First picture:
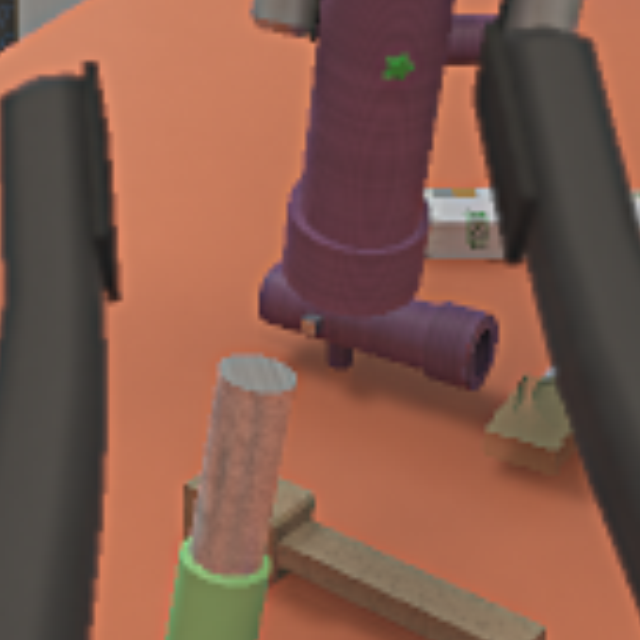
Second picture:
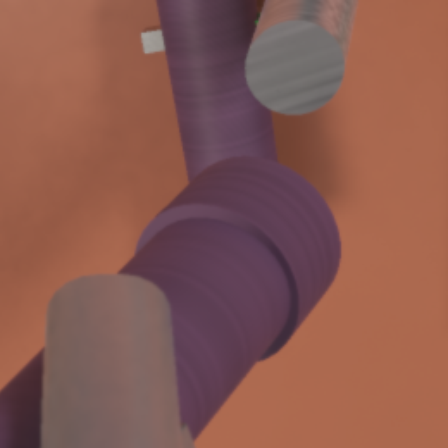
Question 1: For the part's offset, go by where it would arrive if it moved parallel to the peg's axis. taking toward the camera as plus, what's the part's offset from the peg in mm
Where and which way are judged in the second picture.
-11 mm
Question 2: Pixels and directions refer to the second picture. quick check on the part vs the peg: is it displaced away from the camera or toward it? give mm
away from the camera, 11 mm
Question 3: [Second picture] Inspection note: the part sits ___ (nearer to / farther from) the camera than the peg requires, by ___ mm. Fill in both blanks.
Farther from, 11 mm
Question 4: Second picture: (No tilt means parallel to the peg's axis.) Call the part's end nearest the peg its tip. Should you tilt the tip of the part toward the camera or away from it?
away
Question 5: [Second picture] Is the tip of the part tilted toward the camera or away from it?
toward
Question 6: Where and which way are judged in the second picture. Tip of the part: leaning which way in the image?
Right
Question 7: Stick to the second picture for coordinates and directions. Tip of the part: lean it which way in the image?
Left
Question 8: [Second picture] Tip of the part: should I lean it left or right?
Left.
